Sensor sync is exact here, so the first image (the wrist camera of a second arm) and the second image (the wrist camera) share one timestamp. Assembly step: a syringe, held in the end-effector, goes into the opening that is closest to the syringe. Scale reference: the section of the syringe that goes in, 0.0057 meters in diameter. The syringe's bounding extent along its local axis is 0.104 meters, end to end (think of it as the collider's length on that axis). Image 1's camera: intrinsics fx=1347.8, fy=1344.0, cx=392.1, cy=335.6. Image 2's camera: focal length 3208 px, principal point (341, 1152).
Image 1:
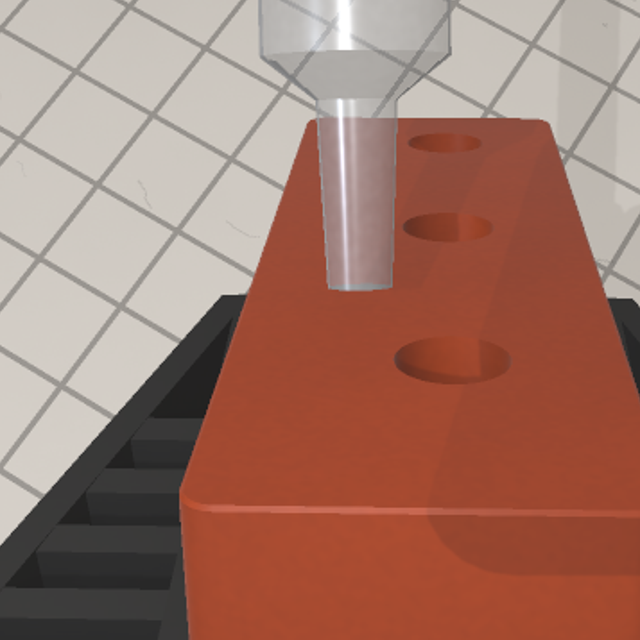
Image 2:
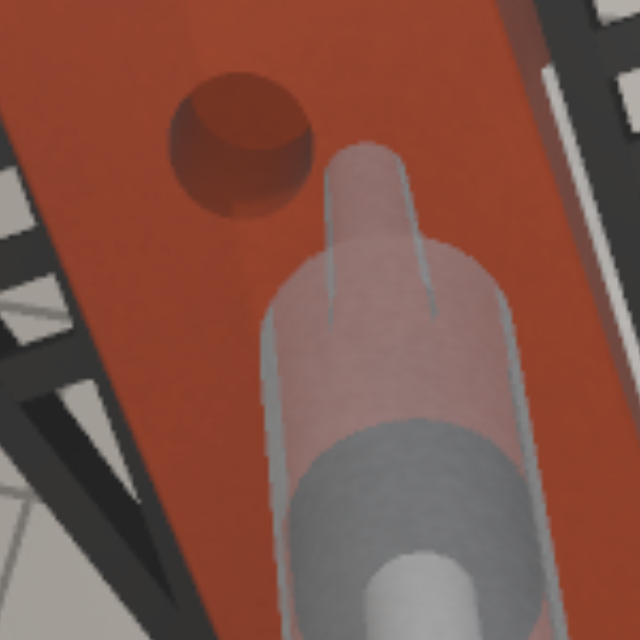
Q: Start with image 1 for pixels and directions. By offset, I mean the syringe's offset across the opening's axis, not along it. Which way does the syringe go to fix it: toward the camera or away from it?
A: Toward the camera, 3.0 mm.
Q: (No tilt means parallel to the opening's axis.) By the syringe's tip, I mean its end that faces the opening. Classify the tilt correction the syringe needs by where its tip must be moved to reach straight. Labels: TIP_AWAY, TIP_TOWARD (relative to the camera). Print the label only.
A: TIP_AWAY
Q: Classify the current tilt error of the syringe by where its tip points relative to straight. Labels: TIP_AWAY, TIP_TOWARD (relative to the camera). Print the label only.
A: TIP_TOWARD
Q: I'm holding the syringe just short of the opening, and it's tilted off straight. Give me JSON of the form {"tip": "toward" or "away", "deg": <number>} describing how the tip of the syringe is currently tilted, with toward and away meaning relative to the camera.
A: {"tip": "toward", "deg": 15}
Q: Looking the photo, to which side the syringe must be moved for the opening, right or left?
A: Right
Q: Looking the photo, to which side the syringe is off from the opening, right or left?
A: Left
